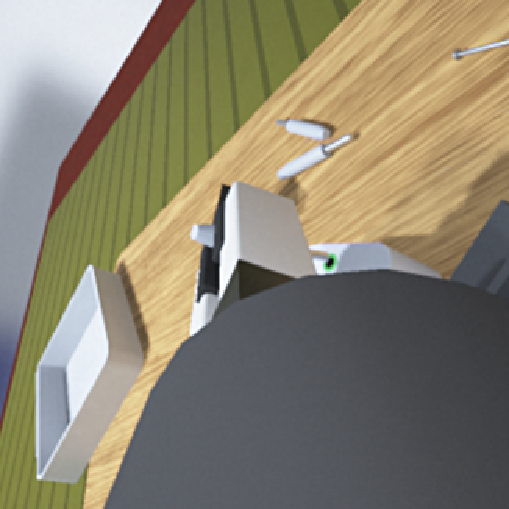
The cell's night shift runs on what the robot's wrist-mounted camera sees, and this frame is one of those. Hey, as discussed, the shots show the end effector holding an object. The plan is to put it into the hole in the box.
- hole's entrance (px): (330, 262)
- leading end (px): (327, 257)
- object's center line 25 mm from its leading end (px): (270, 246)
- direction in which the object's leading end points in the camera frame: [0.91, 0.18, 0.36]
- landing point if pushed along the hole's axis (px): (339, 262)
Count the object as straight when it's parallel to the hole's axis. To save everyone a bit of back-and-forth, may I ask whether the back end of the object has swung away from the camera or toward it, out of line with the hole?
Away
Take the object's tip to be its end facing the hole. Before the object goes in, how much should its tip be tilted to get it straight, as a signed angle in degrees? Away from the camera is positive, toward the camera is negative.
+4°
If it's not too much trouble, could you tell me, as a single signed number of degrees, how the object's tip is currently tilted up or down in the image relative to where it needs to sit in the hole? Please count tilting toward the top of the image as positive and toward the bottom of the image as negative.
+11°
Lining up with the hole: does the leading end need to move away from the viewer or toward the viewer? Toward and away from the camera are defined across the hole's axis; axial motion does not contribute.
away
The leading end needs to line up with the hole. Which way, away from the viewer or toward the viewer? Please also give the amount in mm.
5.2 mm away
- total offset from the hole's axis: 5.4 mm
